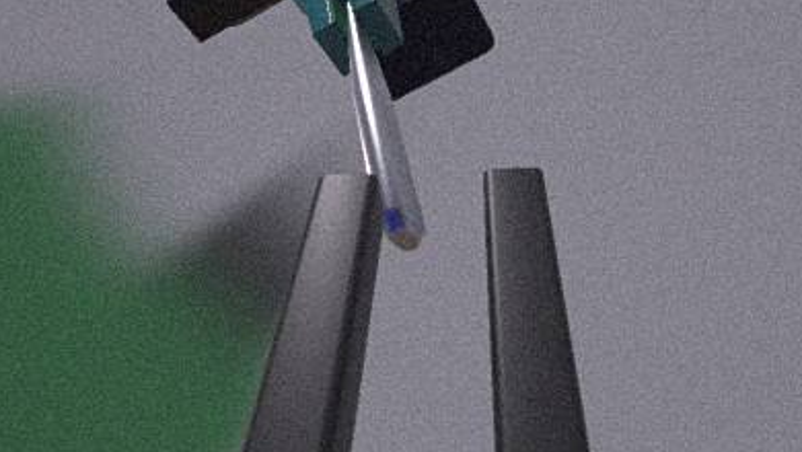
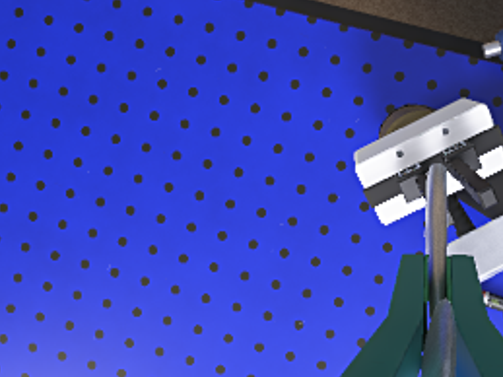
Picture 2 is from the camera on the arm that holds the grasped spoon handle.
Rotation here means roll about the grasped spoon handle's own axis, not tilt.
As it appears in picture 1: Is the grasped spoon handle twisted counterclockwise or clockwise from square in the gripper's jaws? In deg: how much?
11 degrees counterclockwise

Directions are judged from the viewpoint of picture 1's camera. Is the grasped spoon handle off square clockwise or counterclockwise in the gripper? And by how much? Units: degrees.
11 degrees counterclockwise

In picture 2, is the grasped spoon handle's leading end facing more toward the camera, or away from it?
Away

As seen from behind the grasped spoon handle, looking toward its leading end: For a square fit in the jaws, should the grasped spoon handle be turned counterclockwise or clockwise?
Counterclockwise

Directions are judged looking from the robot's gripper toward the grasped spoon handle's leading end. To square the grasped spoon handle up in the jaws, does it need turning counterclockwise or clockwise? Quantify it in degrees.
11 degrees counterclockwise
